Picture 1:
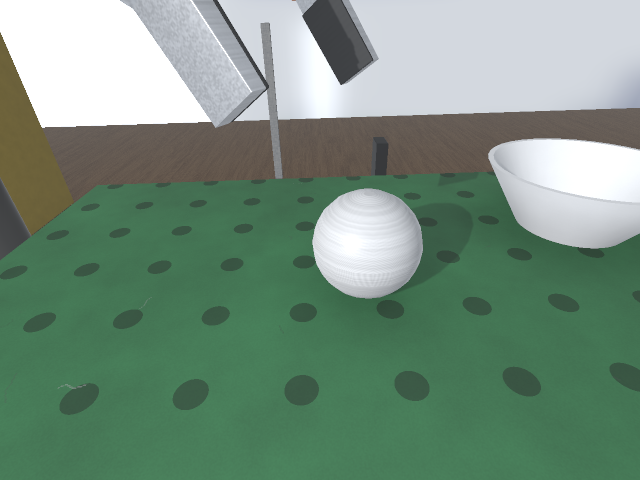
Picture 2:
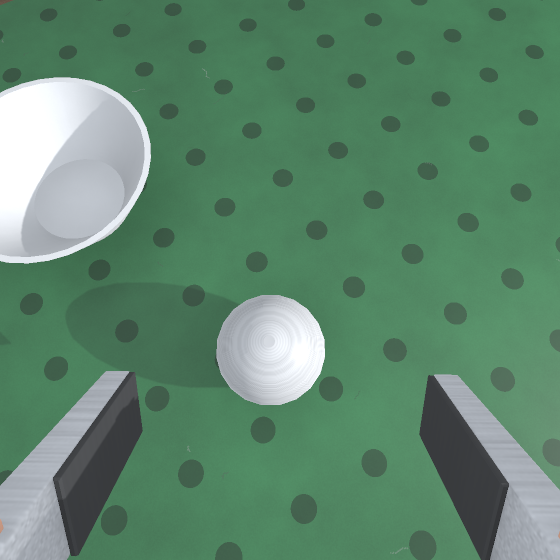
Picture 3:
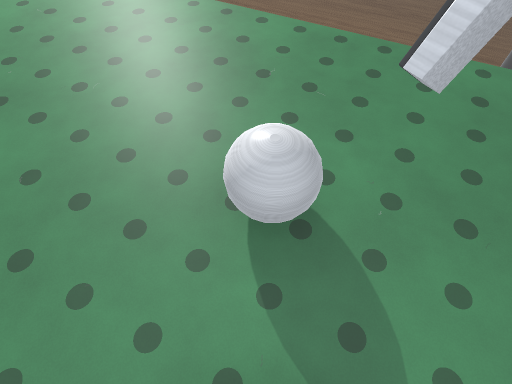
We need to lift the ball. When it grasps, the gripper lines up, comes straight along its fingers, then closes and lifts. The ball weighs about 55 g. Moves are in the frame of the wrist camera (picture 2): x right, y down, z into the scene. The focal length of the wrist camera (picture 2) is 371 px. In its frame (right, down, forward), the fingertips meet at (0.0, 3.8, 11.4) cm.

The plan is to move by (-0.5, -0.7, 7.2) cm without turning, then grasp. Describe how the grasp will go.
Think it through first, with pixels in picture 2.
Open fingertips: (183, 340) and (357, 342)
Their height above the table: 3.7 cm
Way in: clear.
The fingers overlap it by 2.2 cm from their tips.
Width at the pads: 5.4 cm
Once gripped, the pads press on it about 15° from head-on.
Weight: about 55 g
Center of mass: (270, 348)
The pads can hold that.
Answer: It's held firmly, and lifts cleanly.
